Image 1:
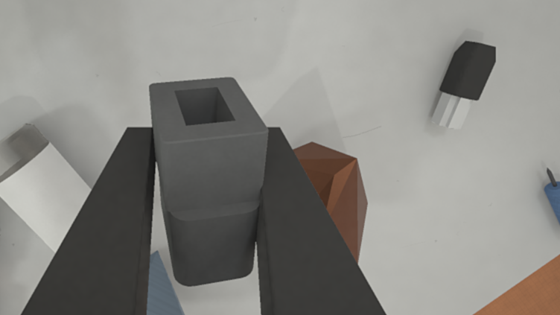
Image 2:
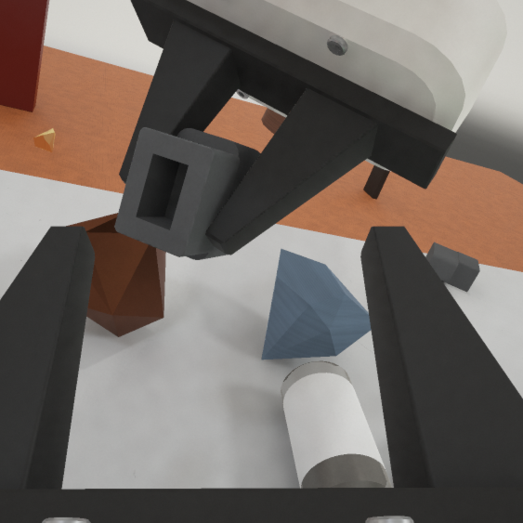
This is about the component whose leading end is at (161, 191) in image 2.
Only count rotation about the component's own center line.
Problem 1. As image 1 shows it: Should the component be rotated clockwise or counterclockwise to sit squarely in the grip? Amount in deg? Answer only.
12° clockwise
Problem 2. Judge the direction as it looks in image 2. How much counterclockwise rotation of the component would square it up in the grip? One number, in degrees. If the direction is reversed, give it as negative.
-12
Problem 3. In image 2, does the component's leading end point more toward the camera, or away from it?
toward
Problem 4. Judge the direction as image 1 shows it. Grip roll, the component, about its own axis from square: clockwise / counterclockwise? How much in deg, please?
12° counterclockwise
